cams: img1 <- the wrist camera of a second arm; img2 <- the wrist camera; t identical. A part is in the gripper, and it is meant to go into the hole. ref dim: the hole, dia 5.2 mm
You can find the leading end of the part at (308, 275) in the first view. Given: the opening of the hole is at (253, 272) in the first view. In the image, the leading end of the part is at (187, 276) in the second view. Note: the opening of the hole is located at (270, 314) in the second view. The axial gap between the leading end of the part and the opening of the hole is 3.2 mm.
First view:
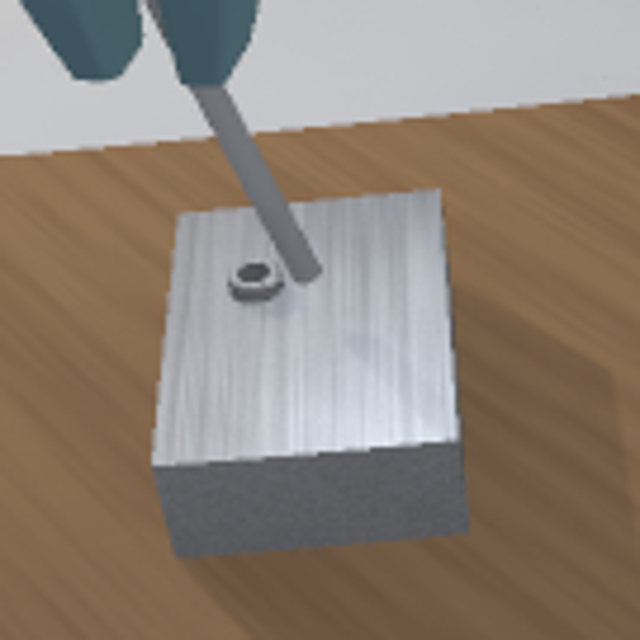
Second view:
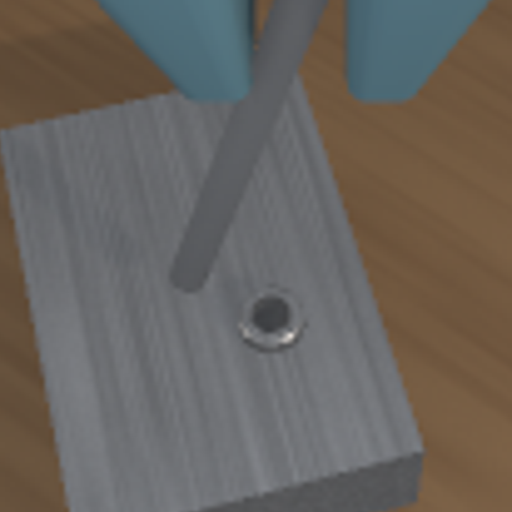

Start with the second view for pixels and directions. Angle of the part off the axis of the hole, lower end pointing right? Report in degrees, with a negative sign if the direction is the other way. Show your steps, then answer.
Lower end at (187, 276)
30 mm back along its center line: (244, 138)
If it were straight, that would be at (157, 134)
The difference has a component of 85.1 px right
At about 9.64 px/mm, that's 85.1 / 9.64 = 8.8 mm
Its top leans asin(8.8 / 30) = 17° that way, so its lower end points left
Answer: -17
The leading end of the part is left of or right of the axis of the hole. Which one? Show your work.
Lower end at (187, 276), hole at (270, 314)
Gap along the axis ≈ 3.2 mm
Pushed straight in, it lands at (190, 289)
Its miss has a component of 75.3 px left
Scale that way ≈ 8.01 px/mm
Offset = 75.3 / 8.01 = 9.4 mm
Answer: Left
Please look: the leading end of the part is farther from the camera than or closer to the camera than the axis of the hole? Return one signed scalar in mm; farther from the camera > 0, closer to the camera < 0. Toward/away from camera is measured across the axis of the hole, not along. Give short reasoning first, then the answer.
The second view: lower end at (187, 276), hole at (270, 314)
The first view: lower end at (308, 275), hole at (253, 272)
Let g be the gap along the axis, d the offset away from the second view's camera, and s the offset to the right in the second view
s ≈ -9.4 mm
In the second view it looks 5.7 mm out along the axis: 0.47 g + 0.88 d + 0.05 s = 5.7
In the first view it looks -1.8 mm out along the axis: 0.8 g - 0.58 d + 0.14 s = -1.8
Solving: g = 3.2 mm, d = 5.3 mm
Answer: 5.3
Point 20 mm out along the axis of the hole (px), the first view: (233, 165)
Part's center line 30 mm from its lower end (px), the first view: (221, 113)
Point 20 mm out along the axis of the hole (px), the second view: (261, 230)
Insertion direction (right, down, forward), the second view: [0.00, 0.48, 0.88]
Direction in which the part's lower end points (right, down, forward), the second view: [-0.30, 0.47, 0.83]
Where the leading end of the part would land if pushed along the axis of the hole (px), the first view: (311, 292)
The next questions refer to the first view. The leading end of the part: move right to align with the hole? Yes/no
No
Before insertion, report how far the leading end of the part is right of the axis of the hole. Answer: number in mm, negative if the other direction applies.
8.0
